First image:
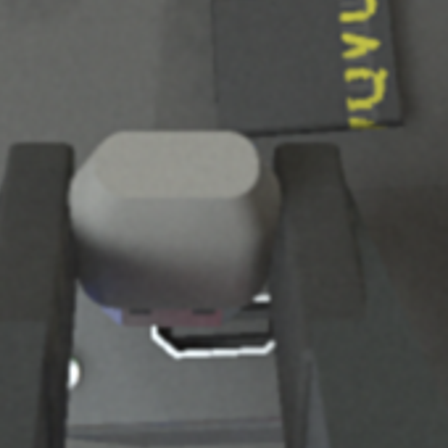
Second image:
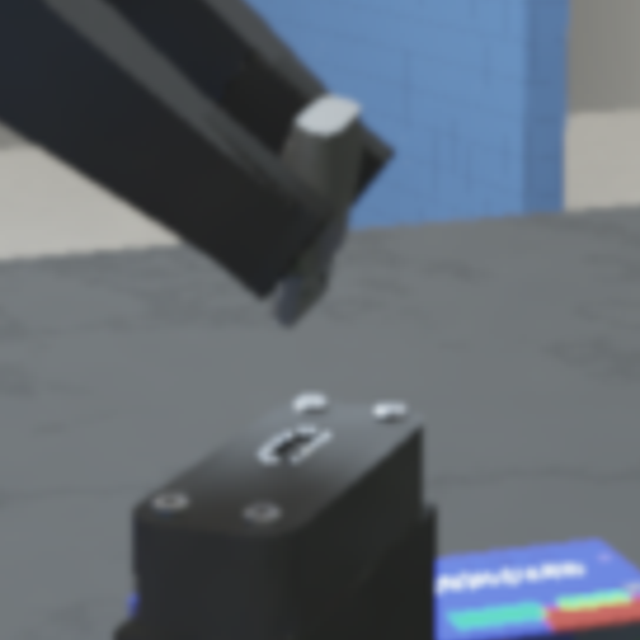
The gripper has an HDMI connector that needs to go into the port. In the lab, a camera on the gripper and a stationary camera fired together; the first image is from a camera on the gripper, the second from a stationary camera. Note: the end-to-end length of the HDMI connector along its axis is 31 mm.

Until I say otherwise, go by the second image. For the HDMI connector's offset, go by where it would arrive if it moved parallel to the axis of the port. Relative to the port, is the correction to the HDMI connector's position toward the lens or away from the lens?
Toward the lens

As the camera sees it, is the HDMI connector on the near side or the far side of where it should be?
the far side

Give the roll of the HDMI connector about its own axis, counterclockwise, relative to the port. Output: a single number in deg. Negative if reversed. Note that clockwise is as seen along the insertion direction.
0

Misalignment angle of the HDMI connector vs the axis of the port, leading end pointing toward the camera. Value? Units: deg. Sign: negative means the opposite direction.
-16

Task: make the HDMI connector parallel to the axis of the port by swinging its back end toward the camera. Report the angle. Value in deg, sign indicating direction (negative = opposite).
-16

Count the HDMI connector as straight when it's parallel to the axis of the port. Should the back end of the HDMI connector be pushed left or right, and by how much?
Left, 9°
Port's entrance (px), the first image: (219, 326)
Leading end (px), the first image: (171, 305)
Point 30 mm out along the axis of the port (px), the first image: (172, 293)
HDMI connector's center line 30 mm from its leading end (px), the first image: (176, 169)
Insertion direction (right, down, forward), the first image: [0.17, 0.40, 0.90]
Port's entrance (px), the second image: (292, 445)
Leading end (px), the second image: (296, 305)
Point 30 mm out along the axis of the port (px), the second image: (291, 247)
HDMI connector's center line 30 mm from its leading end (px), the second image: (327, 121)
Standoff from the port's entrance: 21 mm
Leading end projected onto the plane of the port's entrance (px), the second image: (296, 442)
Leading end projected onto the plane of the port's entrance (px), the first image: (204, 327)

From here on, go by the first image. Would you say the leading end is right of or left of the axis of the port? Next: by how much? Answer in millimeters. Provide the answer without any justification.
Left, 2 mm

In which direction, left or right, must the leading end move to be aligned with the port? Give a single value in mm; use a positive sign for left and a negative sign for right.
-2
